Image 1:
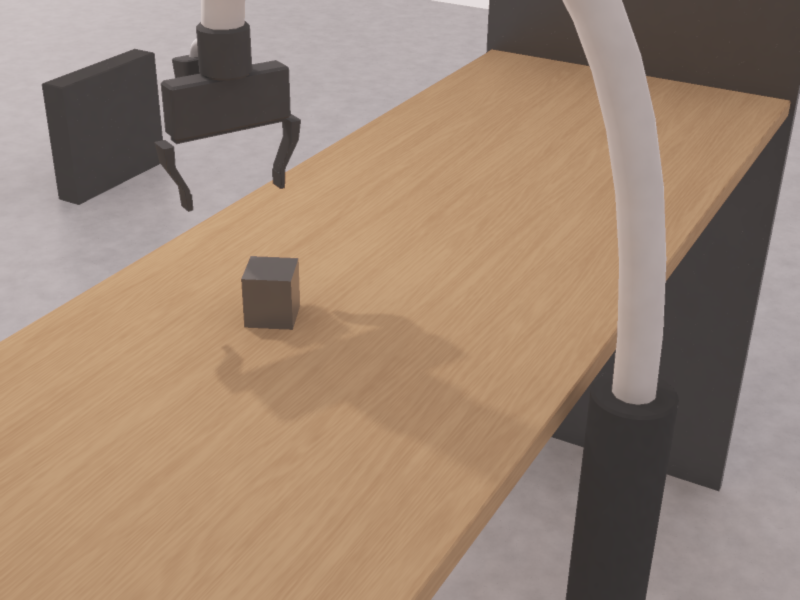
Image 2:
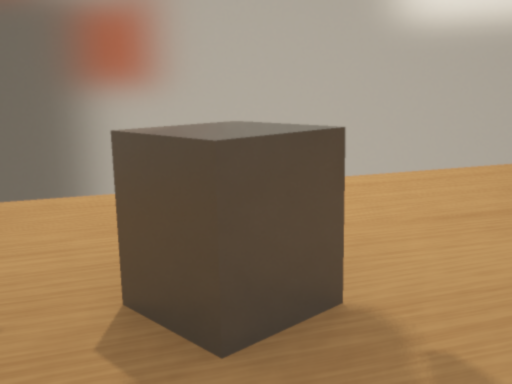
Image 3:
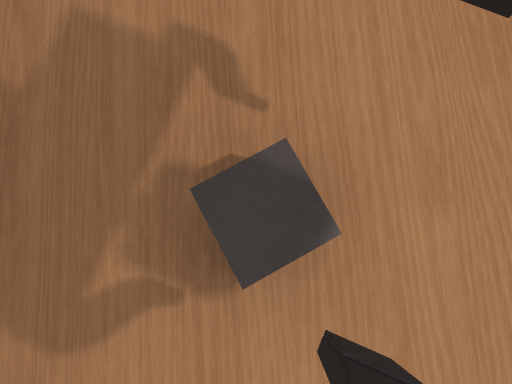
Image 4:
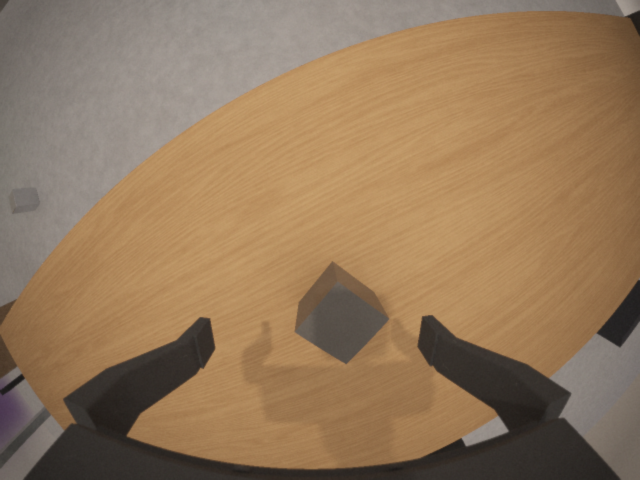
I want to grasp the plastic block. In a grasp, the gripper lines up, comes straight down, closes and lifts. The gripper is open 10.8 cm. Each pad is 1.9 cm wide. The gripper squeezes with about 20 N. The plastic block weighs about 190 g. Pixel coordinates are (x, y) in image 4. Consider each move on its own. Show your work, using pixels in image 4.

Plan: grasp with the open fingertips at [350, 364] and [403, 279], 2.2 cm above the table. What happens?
Way in: clear.
Between the pads: nothing. They close 0.2 cm to the side of it.
Answer: The fingers miss it, and close on air.

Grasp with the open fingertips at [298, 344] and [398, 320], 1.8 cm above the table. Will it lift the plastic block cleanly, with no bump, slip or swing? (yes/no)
Way in: clear.
The fingers overlap it by 4.6 cm from their tips.
They meet a corner or a slope.
That's too steep for friction to hold.
Answer: no

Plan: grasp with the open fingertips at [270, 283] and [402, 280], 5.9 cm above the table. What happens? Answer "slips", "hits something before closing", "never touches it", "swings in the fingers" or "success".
Way in: clear.
The fingers overlap it by 0.5 cm from their tips.
They meet a corner or a slope.
That's too steep for friction to hold.
Answer: slips

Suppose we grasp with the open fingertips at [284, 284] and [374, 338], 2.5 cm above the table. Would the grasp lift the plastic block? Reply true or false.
Way in: clear.
The fingers overlap it by 3.9 cm from their tips.
Width at the pads: 5.7 cm
Once gripped, the pads press on it head-on.
Weight: about 190 g
Center of mass: [339, 310], 0.9 cm horizontally from the middle of where it's gripped
The pads can hold that.
Answer: true

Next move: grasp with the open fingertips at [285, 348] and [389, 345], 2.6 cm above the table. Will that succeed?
Way in: clear.
The fingers overlap it by 3.7 cm from their tips.
They meet a corner or a slope.
That's too steep for friction to hold.
Answer: No
